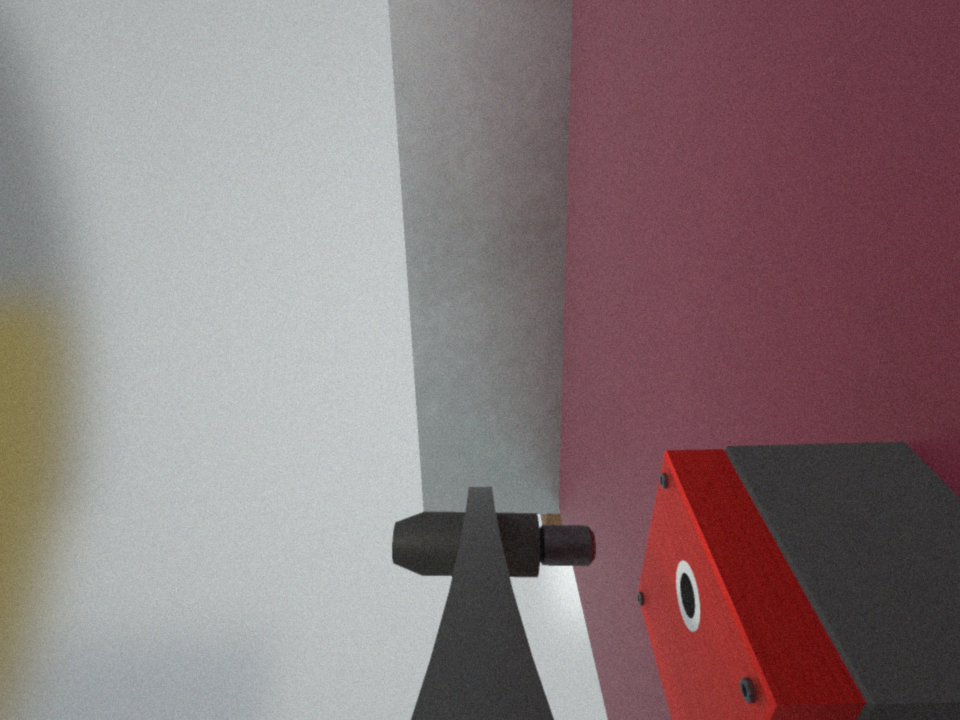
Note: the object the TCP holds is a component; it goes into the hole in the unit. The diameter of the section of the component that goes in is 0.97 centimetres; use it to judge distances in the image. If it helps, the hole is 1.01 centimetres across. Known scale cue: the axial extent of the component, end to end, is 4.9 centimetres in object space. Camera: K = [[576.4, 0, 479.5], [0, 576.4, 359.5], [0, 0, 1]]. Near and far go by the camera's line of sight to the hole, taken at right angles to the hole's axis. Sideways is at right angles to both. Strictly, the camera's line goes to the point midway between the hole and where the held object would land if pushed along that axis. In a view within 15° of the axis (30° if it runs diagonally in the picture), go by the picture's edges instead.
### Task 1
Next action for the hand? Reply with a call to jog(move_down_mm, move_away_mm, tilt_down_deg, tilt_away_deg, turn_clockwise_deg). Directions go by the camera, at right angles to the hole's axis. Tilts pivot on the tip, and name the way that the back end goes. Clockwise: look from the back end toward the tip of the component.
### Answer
jog(11.8, -3.1, 2, 1, 0)
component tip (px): [593, 545]
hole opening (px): [687, 595]
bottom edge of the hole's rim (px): [690, 618]
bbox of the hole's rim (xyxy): [680, 572, 695, 618]
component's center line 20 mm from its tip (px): [512, 544]
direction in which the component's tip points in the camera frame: [1.00, 0.02, 0.01]
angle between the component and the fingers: 91°
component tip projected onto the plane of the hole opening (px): [676, 543]
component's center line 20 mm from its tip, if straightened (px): [512, 547]
